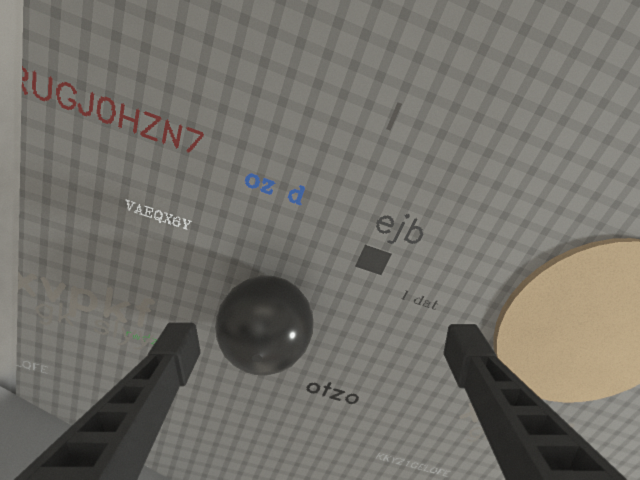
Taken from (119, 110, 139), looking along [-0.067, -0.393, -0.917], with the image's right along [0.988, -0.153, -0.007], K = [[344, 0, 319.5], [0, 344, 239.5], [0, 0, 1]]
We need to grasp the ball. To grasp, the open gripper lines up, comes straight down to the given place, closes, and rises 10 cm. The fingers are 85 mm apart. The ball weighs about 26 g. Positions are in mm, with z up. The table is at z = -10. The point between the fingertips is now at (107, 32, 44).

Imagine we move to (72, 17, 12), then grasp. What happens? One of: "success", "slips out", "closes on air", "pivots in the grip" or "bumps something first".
success
